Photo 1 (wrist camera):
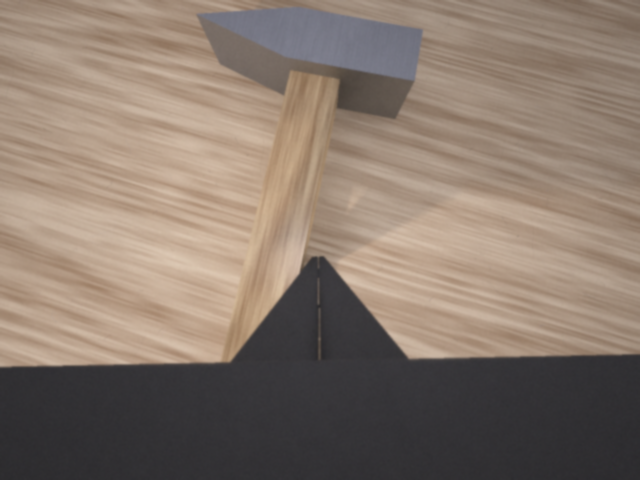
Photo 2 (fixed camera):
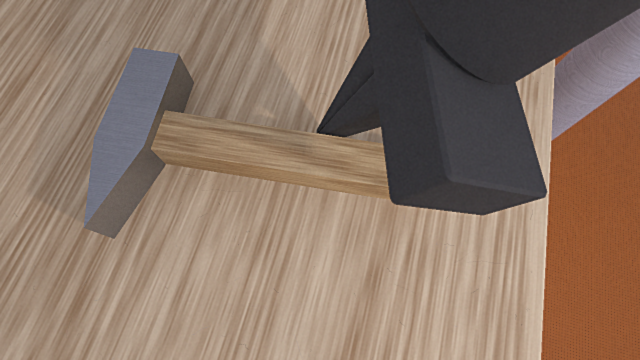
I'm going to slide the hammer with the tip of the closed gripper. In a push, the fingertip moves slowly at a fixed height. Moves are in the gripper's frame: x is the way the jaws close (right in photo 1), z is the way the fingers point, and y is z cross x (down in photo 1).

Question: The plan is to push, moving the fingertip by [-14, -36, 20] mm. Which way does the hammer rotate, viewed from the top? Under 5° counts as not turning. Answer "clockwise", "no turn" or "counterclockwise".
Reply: clockwise

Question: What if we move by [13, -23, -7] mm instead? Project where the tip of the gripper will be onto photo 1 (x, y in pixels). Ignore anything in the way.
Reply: [343, 228]
